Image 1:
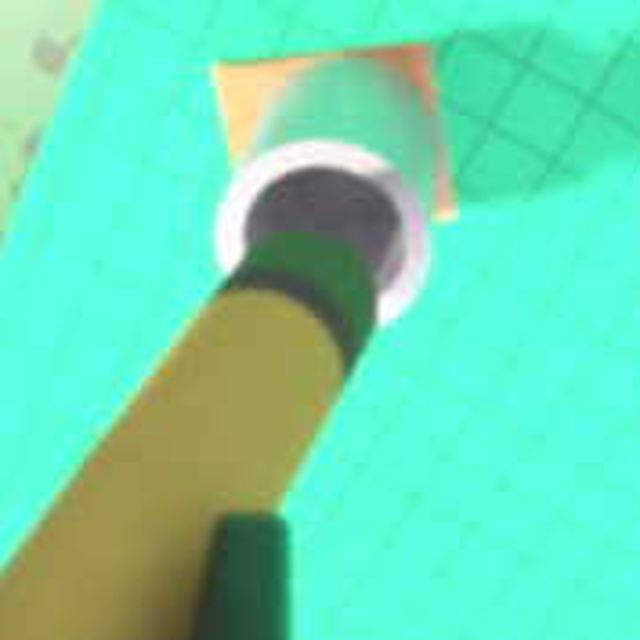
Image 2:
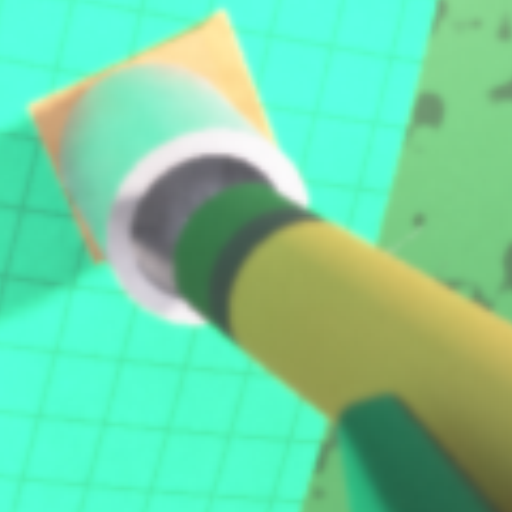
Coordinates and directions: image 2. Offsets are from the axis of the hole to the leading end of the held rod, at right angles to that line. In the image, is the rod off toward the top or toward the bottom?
Top

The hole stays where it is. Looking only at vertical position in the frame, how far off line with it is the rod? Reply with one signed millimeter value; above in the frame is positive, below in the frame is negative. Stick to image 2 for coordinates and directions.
+1.2 mm

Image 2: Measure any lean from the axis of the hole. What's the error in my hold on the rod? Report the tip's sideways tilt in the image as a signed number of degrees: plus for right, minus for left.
-9°

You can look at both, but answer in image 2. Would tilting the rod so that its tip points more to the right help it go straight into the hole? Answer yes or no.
yes

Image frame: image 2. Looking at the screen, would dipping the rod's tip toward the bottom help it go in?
No
